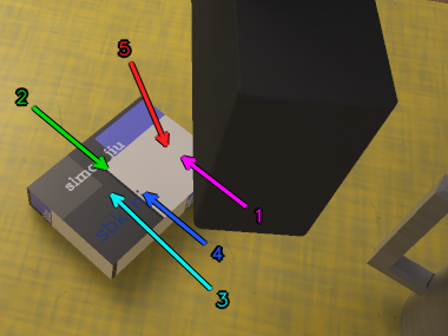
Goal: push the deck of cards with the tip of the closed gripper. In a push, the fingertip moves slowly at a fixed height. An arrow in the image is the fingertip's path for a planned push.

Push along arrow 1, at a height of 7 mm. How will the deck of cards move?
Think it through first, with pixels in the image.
The push goes from [245, 205] to [183, 158].
In the image, it goes mostly left.
The center of mass is at [126, 182].
The push's line passes above the center of mass.
Pushing left, above the center of mass, turns it counterclockwise.
Answer: It slides, and turns counterclockwise by about 30° (seen from above).
